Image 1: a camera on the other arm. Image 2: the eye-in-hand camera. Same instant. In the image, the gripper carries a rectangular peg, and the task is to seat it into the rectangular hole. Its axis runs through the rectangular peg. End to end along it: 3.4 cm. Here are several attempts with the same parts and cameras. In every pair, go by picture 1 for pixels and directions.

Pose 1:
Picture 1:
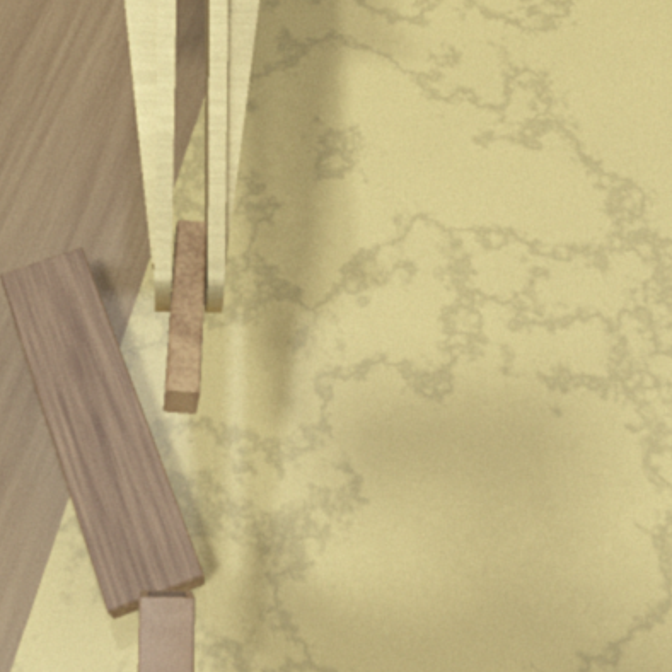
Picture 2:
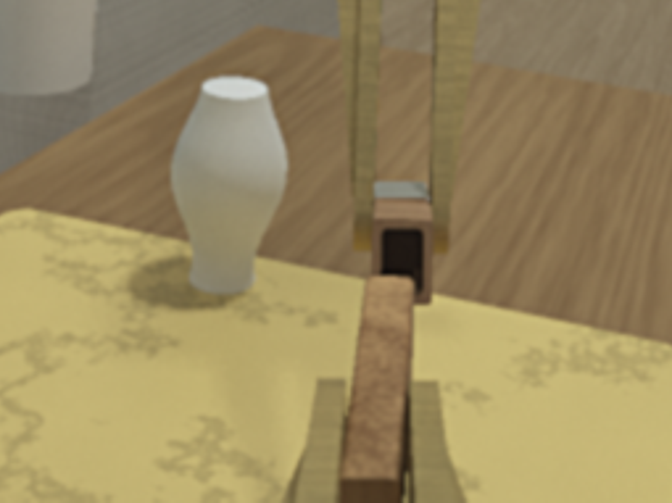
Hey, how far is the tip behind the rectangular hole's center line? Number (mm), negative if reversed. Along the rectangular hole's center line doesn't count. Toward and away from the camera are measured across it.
-1

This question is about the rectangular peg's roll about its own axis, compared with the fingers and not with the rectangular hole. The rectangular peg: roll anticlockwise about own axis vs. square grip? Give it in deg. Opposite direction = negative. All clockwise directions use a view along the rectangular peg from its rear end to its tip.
2.1

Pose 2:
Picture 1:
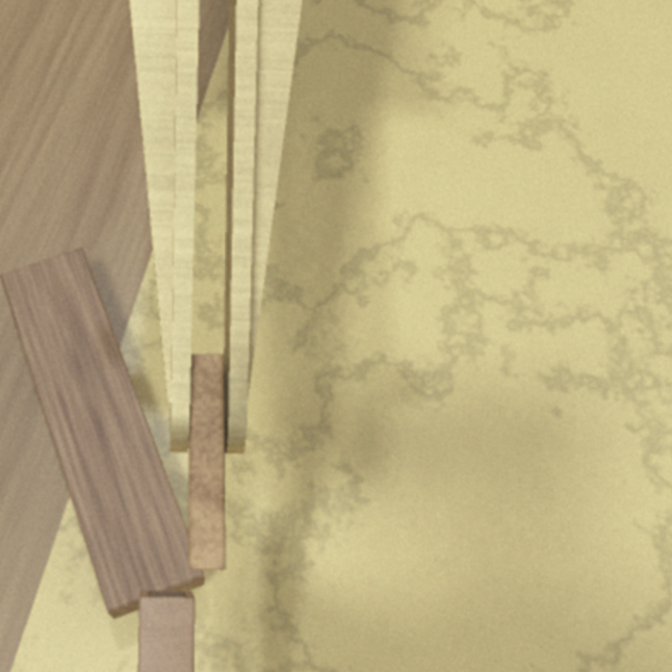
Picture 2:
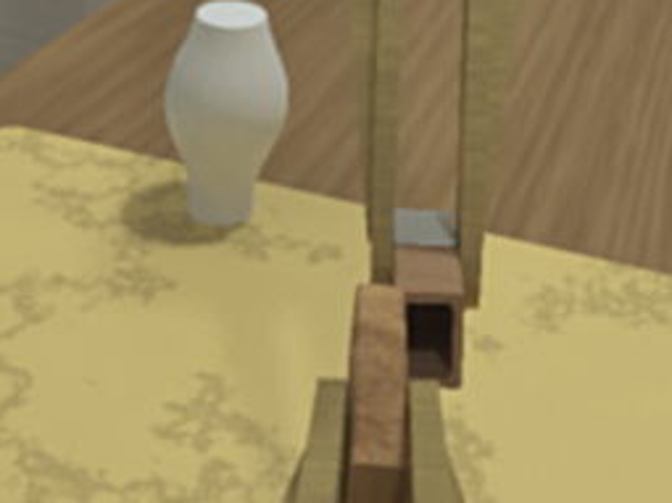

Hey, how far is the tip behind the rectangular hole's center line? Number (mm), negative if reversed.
-4

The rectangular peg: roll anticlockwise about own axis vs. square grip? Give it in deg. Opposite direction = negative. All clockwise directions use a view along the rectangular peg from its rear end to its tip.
-5.1

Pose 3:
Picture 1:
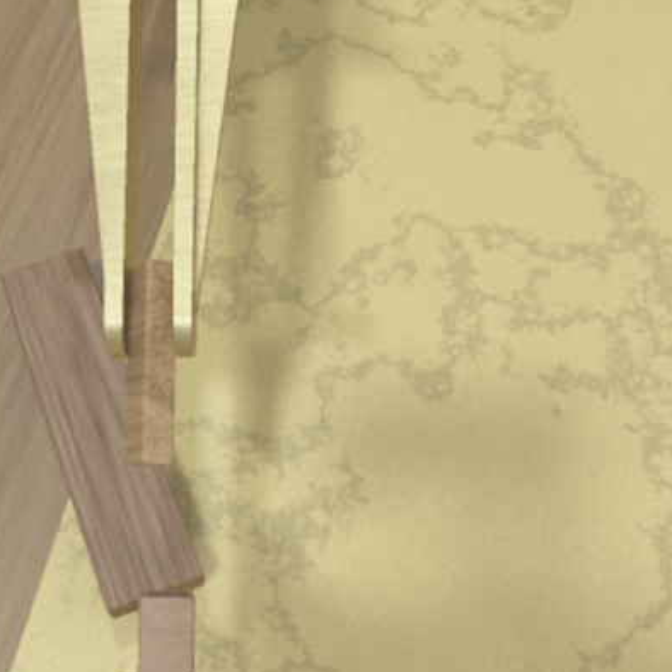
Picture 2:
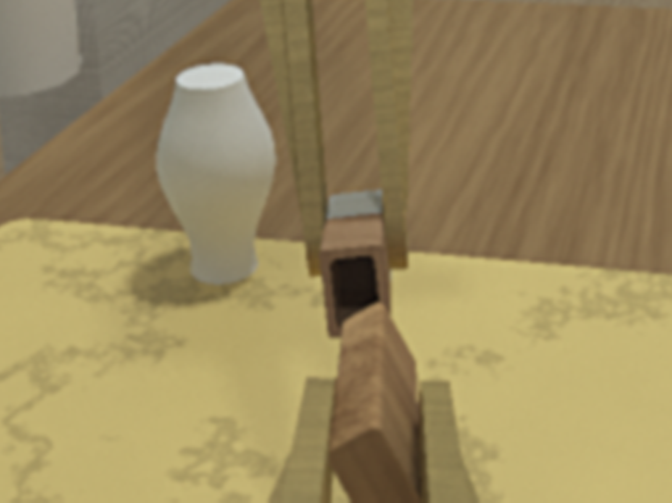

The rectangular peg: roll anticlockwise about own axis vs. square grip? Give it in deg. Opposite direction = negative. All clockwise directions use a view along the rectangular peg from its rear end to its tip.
30.9

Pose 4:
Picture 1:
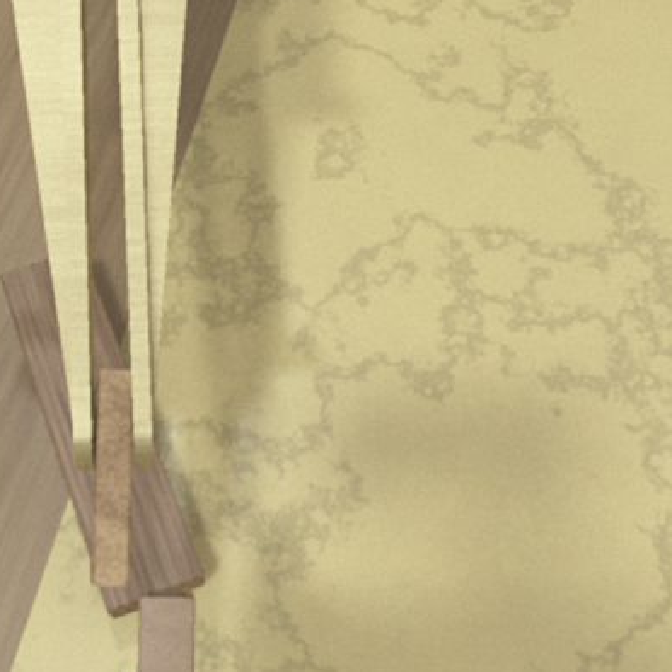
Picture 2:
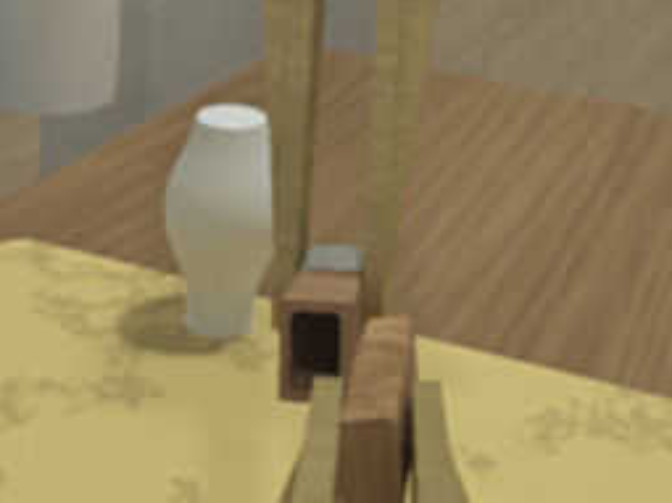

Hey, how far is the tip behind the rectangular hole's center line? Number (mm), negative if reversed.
0

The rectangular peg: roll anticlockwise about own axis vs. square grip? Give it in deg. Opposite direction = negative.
6.9

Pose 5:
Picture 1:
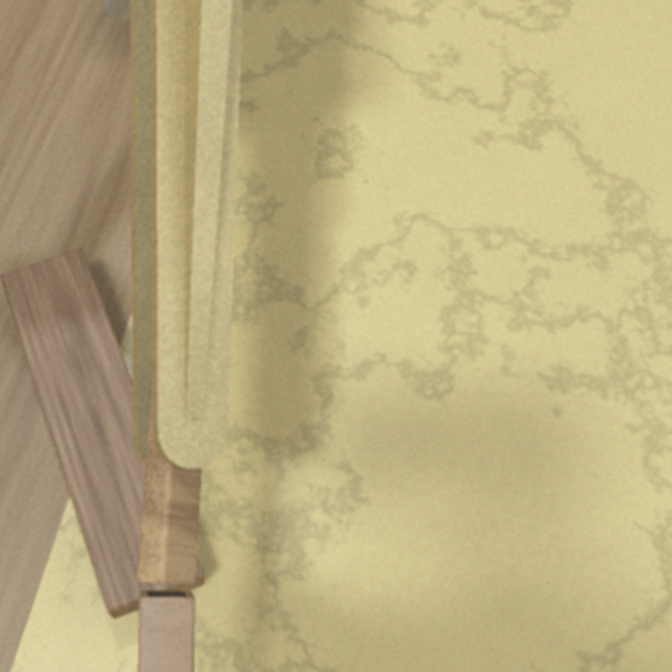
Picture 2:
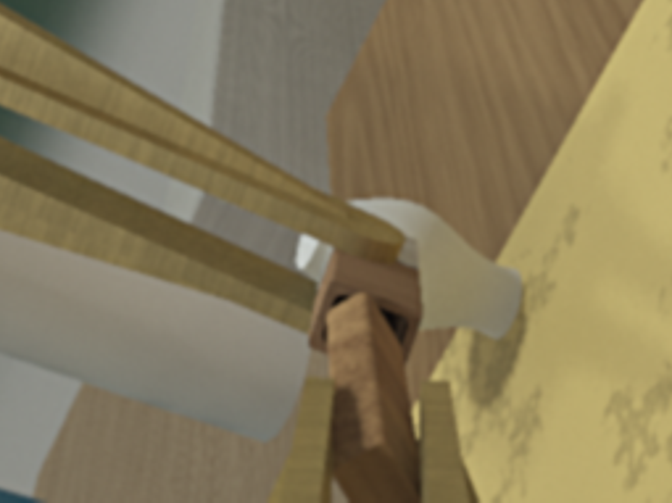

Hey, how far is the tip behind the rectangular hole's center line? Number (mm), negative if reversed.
0

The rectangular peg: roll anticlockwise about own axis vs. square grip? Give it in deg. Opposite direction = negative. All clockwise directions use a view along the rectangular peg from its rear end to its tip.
31.6

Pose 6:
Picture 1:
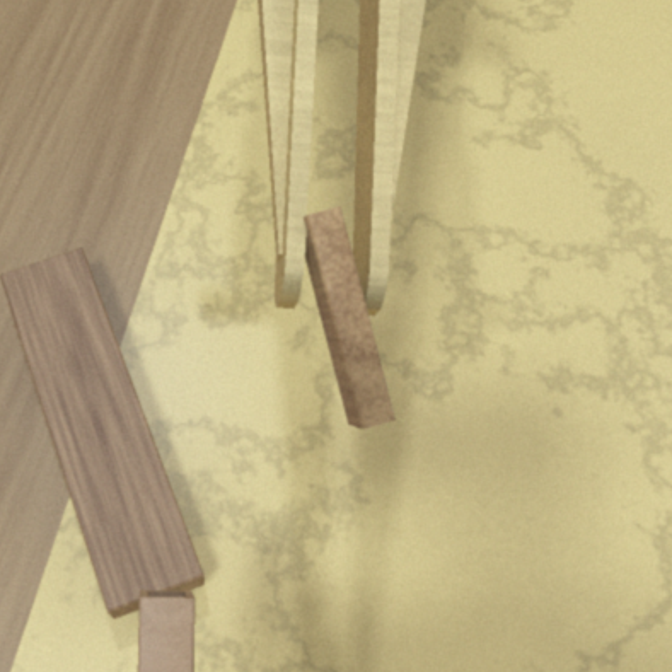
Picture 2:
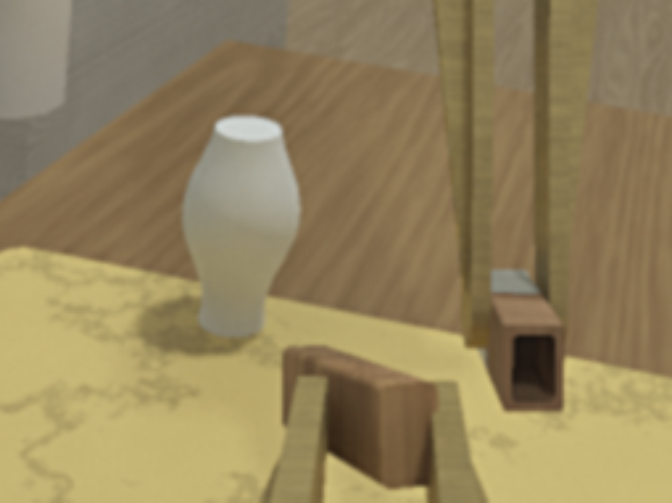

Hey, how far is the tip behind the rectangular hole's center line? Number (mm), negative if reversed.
-3

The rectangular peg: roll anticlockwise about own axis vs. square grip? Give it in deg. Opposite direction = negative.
2.6
